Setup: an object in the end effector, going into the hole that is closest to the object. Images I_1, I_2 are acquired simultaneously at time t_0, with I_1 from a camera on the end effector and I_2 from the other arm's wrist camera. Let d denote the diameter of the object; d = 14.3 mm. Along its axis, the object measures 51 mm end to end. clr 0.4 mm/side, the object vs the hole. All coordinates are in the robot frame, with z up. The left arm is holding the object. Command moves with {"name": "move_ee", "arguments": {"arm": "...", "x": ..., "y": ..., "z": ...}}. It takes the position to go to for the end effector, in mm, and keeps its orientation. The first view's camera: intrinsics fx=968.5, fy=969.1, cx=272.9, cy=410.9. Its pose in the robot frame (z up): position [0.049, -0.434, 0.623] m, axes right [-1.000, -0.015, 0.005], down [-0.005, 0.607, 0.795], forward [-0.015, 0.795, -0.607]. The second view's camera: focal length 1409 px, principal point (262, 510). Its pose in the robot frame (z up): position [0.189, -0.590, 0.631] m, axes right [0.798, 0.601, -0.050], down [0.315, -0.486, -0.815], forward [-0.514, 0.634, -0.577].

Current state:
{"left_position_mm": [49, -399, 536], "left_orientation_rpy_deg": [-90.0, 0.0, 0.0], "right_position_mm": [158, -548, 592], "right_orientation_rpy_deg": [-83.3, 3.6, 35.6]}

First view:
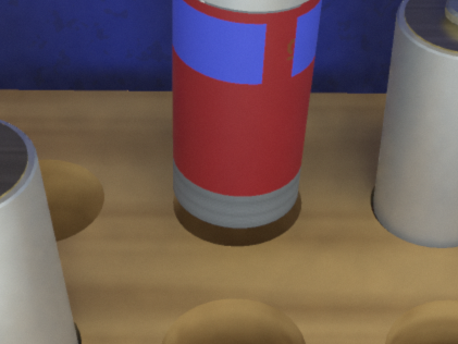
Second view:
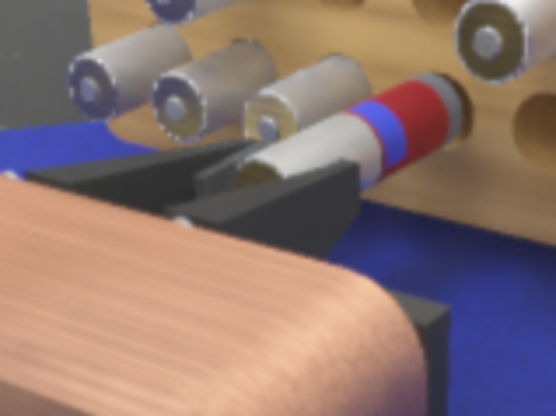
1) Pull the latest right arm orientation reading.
[-83.3, 3.6, 35.6]
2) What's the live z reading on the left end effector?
536
